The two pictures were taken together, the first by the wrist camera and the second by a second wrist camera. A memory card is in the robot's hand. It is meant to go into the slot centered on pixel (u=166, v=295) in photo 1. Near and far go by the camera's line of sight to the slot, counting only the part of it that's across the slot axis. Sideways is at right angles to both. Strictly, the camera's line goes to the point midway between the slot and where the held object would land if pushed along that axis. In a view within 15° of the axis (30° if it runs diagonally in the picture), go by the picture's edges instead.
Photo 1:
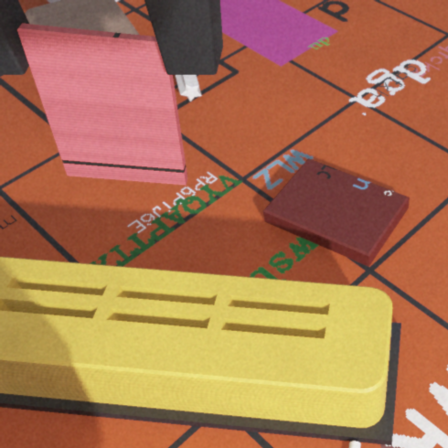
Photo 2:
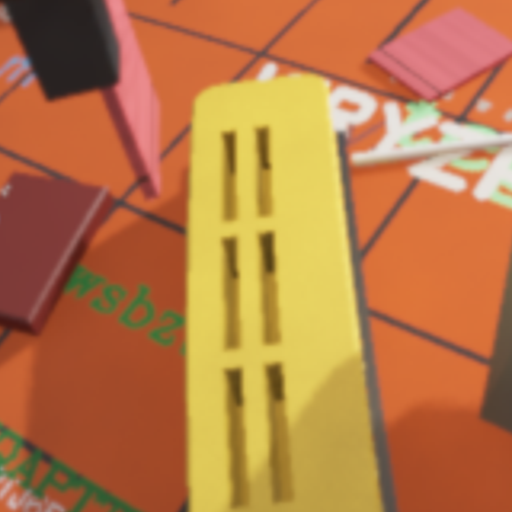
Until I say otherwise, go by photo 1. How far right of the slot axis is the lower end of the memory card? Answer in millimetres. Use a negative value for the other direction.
3.0
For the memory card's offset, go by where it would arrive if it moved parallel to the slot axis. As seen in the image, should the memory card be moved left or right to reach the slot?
Left
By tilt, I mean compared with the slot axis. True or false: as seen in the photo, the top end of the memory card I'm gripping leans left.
False
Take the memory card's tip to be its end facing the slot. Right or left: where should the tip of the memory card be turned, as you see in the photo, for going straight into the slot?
right
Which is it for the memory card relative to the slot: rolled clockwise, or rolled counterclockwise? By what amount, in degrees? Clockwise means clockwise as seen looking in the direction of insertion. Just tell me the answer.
Counterclockwise, 6°
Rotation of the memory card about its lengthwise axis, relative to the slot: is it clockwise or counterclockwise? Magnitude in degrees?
Counterclockwise, 6°
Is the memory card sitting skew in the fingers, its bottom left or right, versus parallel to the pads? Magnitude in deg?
Left, 6°
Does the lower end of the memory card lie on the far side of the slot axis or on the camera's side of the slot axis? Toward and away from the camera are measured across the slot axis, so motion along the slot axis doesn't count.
Far side
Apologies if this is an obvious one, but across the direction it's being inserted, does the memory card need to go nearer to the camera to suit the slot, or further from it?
nearer
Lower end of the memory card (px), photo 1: (128, 177)
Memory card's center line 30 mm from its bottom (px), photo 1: (95, 43)
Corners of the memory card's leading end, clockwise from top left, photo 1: (70, 169), (187, 179), (186, 185), (67, 176)
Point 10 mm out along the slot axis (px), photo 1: (155, 271)
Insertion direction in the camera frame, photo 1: [0.00, 0.59, 0.81]
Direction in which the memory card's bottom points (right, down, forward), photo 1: [-0.11, 0.65, 0.76]
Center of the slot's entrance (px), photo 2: (230, 290)
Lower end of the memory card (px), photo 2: (152, 148)
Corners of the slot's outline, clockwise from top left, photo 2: (220, 237), (238, 234), (241, 349), (222, 351)
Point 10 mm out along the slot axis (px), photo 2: (219, 255)
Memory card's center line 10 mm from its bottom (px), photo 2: (131, 94)
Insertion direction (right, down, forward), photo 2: [0.00, 0.60, 0.80]
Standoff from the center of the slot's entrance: 36.2 mm
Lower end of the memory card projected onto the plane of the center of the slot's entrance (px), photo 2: (201, 293)
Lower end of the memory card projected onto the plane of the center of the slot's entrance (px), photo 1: (172, 279)
